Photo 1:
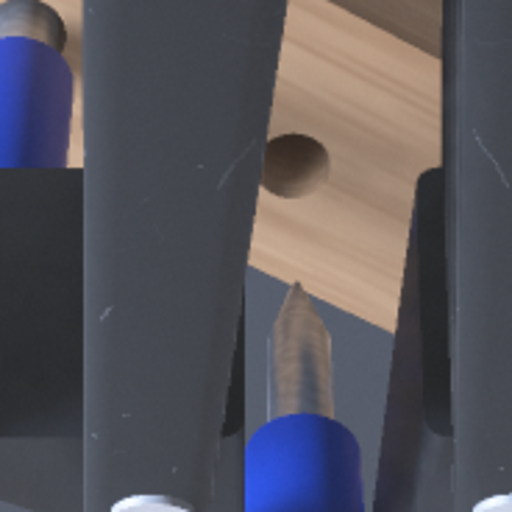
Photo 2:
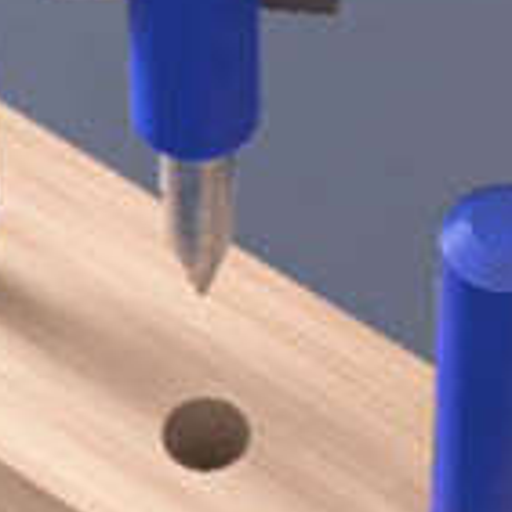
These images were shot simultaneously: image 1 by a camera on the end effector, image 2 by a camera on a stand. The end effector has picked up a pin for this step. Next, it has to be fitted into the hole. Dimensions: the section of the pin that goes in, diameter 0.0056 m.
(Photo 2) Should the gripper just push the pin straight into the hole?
Yes. It's lined up and straight, so slide it straight in.

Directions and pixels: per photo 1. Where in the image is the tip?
(296, 285)

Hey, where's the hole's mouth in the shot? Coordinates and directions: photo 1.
(292, 166)

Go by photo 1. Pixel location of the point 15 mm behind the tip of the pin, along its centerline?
(300, 393)

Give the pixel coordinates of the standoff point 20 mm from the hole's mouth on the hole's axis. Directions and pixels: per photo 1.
(296, 294)

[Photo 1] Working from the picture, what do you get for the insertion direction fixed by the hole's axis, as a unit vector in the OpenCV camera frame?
[0.00, -0.71, 0.71]

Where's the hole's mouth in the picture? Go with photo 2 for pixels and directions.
(205, 434)

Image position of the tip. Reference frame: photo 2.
(202, 291)

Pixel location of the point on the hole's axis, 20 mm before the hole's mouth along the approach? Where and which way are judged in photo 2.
(201, 294)

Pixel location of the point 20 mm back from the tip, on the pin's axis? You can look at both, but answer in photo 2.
(197, 137)

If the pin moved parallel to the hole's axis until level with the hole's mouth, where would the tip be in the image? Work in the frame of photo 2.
(207, 428)

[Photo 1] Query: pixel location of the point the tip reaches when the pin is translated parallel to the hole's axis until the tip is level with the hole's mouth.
(292, 160)
